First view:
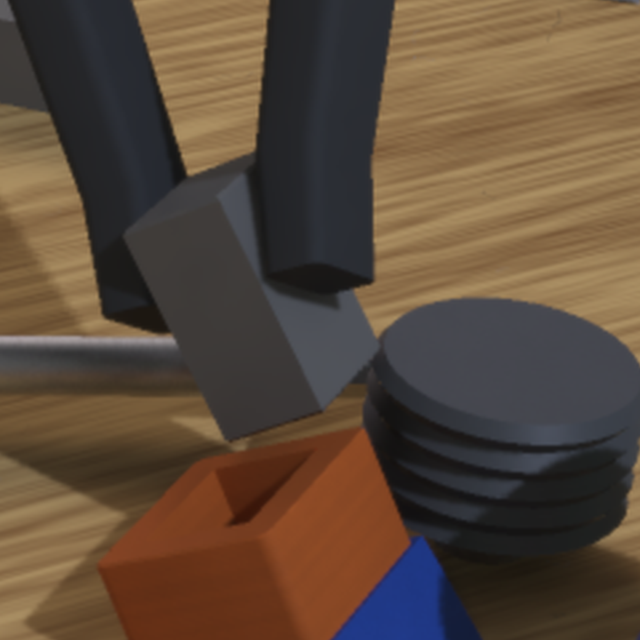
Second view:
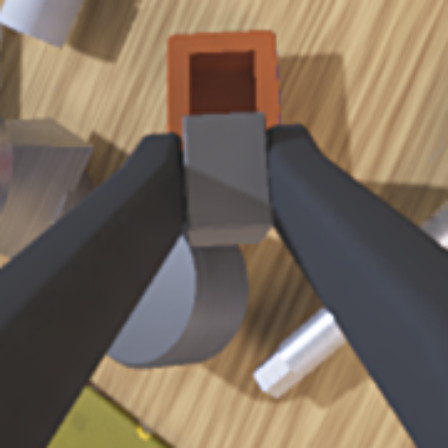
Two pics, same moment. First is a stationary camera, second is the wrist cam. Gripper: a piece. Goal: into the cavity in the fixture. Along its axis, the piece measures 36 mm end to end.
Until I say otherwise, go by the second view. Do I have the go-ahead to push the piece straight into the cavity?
Not yet. Tilt the piece's tail end 5 degrees left, pivoting on its leading end. Shift the piece 28.3 mm up in the image. Then slide it straight in.
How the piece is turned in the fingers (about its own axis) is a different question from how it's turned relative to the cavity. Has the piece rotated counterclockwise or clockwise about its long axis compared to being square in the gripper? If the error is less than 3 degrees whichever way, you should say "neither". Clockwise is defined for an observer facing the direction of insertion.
neither
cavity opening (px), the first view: [230, 495]
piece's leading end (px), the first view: [305, 397]
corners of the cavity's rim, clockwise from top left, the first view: [213, 469], [317, 448], [249, 522], [142, 542]
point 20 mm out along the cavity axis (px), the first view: [180, 372]
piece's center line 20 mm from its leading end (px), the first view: [247, 280]
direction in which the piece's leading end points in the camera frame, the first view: [0.46, 0.87, 0.16]
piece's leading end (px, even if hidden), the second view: [222, 197]
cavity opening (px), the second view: [222, 94]
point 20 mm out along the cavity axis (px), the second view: [217, 69]
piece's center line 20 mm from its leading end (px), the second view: [224, 183]
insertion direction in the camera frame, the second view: [0.06, 0.25, 0.97]
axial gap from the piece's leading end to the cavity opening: 2.7 mm
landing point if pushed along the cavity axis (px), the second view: [222, 199]
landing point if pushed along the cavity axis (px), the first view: [311, 412]
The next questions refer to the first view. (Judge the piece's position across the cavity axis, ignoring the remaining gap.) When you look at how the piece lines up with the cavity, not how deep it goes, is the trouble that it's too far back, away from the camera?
Yes
